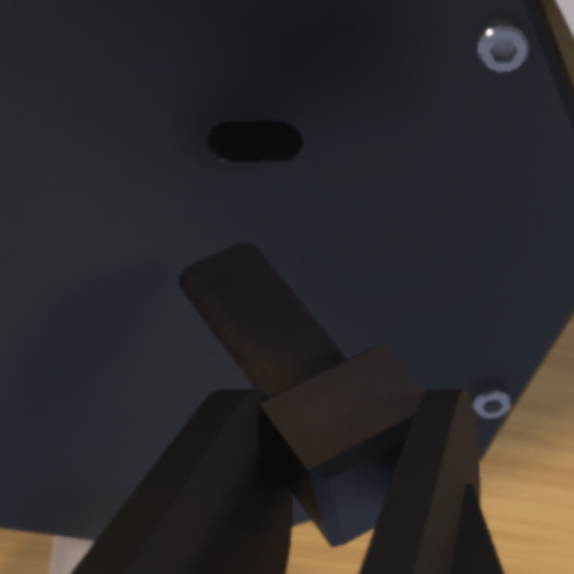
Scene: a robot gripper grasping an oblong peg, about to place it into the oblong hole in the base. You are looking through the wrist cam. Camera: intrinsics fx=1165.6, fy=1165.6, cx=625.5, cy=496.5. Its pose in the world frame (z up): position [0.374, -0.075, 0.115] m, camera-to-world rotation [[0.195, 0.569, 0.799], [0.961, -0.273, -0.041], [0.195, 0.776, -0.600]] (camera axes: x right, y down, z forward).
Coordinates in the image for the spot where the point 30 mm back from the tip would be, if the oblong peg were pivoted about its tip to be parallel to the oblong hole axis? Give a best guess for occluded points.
(211, 514)

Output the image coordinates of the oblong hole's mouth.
(255, 142)

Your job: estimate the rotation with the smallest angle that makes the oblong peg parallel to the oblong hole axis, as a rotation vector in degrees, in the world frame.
[25, -10, 0]

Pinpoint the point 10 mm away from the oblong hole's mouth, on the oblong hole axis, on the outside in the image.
(256, 208)

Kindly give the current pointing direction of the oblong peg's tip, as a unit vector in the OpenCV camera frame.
[-0.60, -0.67, 0.42]

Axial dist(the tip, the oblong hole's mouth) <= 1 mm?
no

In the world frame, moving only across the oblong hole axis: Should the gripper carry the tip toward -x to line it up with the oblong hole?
yes

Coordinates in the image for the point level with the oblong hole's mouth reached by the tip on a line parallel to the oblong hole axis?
(219, 202)

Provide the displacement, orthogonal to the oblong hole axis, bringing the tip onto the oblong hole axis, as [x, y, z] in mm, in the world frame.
[-5.1, 6.3, 0.0]

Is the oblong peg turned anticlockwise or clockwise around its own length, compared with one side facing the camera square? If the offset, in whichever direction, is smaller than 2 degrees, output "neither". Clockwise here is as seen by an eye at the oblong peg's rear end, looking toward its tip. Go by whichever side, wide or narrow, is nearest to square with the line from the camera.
clockwise

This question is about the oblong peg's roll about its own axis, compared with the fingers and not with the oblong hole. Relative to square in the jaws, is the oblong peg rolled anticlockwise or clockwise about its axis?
clockwise

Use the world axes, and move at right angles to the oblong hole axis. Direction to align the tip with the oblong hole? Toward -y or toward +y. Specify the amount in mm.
+y, 6 mm

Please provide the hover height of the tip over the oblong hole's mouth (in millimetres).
10 mm

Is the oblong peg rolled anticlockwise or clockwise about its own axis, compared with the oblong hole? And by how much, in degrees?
anticlockwise, 5.3 degrees

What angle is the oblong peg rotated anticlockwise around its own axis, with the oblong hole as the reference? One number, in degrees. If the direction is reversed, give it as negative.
5.3

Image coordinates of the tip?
(217, 265)

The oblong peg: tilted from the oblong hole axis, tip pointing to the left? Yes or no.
yes

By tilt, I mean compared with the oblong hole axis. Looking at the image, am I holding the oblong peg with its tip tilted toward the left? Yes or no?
Yes

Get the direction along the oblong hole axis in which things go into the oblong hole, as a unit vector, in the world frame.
[0.00, 0.00, -1.00]

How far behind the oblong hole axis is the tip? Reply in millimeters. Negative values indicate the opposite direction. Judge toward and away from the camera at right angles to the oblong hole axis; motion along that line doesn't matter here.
7

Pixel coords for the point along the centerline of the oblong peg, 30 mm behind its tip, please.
(381, 477)
